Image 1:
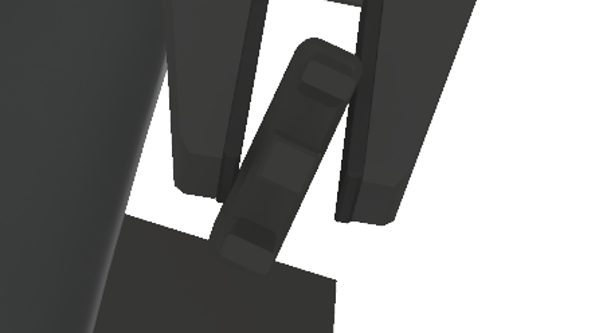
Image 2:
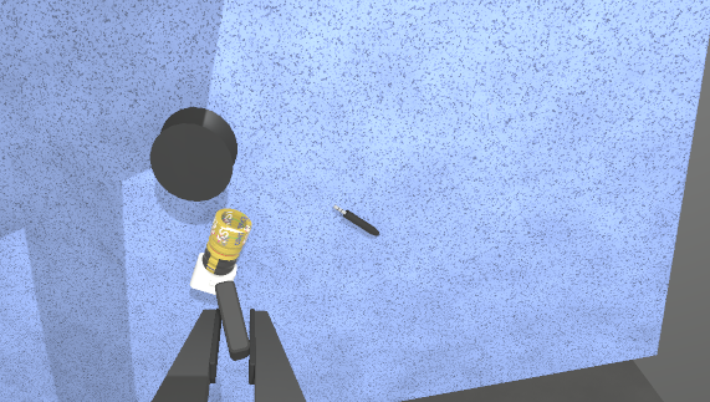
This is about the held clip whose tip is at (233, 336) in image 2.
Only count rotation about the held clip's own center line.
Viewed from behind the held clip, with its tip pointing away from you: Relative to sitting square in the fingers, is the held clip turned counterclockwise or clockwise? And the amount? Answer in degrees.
counterclockwise, 15°
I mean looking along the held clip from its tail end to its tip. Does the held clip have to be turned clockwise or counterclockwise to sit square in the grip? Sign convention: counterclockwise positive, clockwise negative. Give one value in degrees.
-15
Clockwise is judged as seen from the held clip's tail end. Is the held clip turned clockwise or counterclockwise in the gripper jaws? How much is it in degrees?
counterclockwise, 15°
